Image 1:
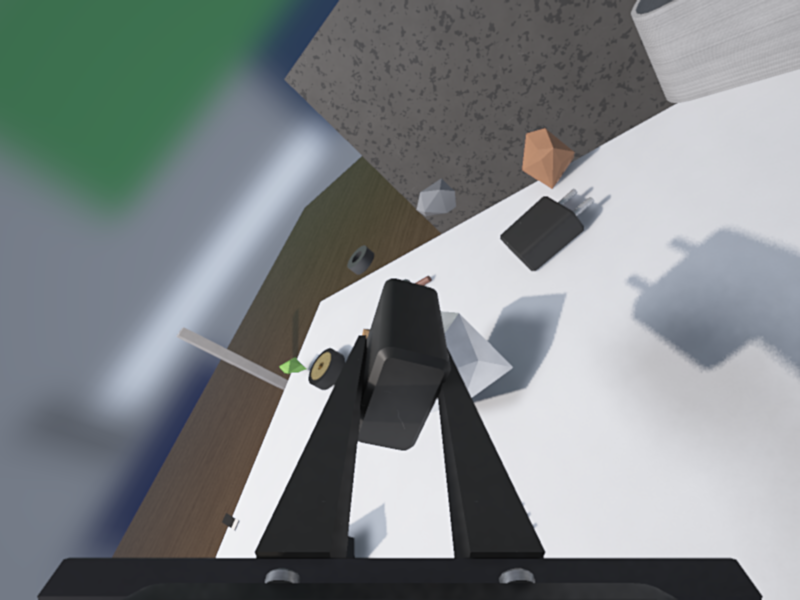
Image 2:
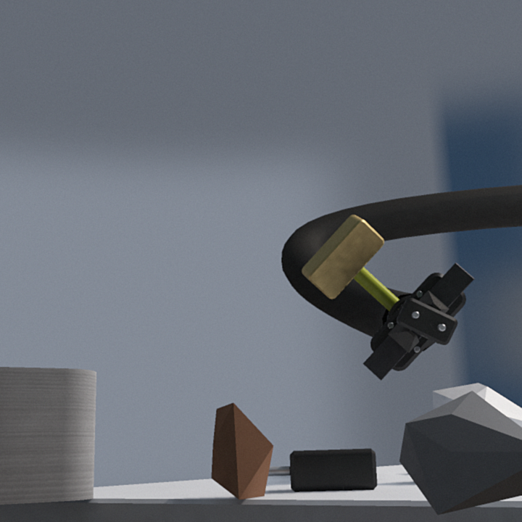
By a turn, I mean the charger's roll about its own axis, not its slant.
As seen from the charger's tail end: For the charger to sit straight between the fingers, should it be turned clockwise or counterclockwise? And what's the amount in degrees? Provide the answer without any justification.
Counterclockwise, 16 degrees

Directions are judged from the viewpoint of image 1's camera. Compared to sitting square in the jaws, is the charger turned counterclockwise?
No
